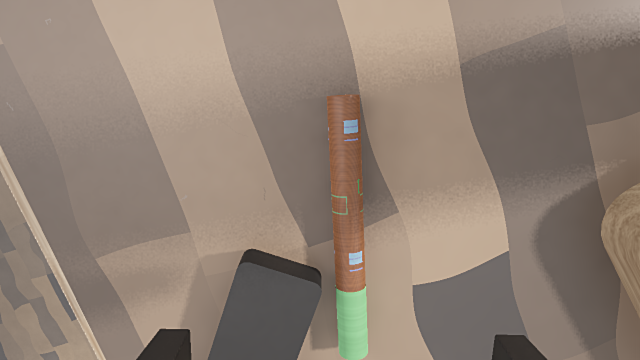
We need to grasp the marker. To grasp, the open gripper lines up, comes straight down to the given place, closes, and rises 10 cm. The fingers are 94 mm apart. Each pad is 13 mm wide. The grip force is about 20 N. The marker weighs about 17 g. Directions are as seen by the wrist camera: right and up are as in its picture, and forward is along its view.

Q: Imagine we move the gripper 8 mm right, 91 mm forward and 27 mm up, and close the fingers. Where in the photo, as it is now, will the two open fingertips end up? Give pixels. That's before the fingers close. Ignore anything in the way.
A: (258, 227) and (438, 231)

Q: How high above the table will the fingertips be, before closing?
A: 7 mm

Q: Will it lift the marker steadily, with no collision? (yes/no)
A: yes

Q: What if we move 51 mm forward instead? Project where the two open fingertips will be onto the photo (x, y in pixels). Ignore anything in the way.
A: (226, 302) and (445, 306)

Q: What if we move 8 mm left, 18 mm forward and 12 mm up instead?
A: (184, 293) and (450, 298)

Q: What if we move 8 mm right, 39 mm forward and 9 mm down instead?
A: (239, 332) and (472, 336)

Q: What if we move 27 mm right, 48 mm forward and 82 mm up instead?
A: (288, 108) and (510, 113)
